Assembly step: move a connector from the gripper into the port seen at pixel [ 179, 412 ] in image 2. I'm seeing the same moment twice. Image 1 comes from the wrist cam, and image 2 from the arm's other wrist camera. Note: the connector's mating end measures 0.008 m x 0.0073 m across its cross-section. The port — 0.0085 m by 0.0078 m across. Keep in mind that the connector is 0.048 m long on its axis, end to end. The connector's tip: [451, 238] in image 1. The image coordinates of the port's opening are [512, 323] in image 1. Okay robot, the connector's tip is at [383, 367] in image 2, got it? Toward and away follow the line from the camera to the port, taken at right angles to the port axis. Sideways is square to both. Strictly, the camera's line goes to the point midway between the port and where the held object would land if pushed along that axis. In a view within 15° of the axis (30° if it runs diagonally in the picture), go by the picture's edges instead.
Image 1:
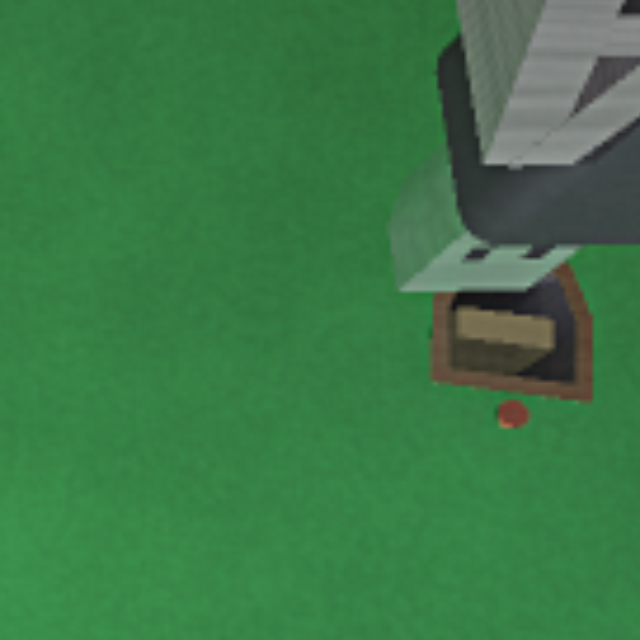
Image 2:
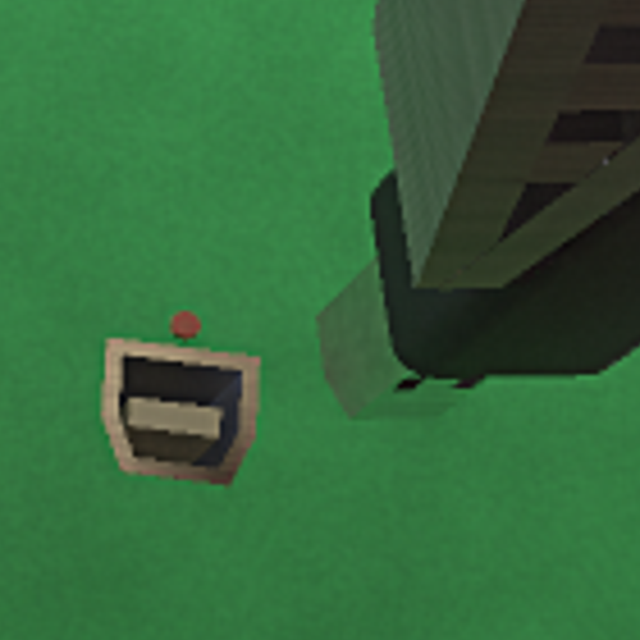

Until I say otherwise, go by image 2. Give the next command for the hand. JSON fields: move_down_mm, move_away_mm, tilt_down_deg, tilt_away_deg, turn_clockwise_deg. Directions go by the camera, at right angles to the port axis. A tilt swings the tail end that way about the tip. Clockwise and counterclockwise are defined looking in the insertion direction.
{"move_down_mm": -7.2, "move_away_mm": -5.6, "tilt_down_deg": 0, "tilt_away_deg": 0, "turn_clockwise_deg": 10}
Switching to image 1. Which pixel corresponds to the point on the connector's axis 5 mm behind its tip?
[492, 201]
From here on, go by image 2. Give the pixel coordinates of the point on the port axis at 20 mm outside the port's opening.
[308, 275]
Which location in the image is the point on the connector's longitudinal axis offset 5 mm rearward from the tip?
[424, 332]
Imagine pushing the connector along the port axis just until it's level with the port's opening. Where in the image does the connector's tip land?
[310, 431]
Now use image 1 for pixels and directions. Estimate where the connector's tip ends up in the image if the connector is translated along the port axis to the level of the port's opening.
[376, 304]
